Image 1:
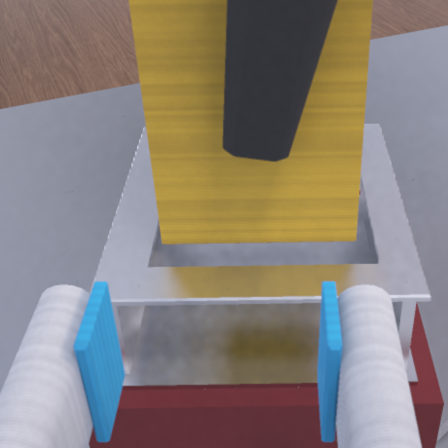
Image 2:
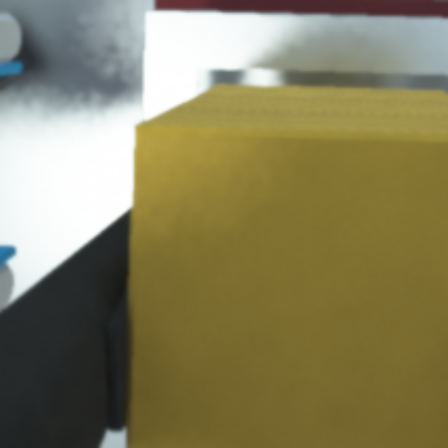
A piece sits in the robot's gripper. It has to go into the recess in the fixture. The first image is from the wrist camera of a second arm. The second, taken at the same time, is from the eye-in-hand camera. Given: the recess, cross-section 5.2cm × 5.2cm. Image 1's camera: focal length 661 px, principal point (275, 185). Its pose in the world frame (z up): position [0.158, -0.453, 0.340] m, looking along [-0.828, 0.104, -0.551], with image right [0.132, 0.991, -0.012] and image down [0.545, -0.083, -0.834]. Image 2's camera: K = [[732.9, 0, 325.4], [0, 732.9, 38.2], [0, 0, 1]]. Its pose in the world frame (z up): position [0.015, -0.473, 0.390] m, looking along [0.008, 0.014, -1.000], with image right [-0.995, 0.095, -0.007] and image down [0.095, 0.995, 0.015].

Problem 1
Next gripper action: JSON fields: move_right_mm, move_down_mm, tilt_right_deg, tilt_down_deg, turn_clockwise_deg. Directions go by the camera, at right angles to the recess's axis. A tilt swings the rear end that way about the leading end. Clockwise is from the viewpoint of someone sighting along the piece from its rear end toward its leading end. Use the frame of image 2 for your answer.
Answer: {"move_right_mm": -0.8, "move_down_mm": 1.0, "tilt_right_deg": 0, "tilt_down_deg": 0, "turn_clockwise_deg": 0}
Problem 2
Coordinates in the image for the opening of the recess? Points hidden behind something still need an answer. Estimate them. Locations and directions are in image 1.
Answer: (264, 199)
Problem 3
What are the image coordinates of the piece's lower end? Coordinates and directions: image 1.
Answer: (260, 190)
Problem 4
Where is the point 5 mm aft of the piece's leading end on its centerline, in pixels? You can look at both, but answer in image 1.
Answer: (259, 174)
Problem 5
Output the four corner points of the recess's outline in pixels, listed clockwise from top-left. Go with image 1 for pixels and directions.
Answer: (174, 149), (354, 146), (380, 263), (147, 267)
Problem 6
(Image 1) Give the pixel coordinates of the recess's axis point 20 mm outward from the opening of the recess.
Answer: (262, 130)
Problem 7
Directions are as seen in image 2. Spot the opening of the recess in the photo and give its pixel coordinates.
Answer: (322, 201)
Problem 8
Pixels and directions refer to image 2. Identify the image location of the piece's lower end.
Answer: (326, 198)
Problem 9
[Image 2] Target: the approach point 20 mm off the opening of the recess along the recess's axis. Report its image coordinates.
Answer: (321, 228)
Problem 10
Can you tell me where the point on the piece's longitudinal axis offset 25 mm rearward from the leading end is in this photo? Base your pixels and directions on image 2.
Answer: (325, 233)
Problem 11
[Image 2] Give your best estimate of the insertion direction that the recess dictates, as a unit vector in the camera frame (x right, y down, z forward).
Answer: [0.01, -0.01, 1.00]
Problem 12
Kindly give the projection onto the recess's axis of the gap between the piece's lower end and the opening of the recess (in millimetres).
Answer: 2.1 mm
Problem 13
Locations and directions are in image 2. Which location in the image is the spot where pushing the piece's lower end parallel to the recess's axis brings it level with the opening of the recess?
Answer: (326, 195)
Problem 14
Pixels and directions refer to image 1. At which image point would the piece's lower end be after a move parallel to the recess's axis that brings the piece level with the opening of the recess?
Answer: (260, 197)
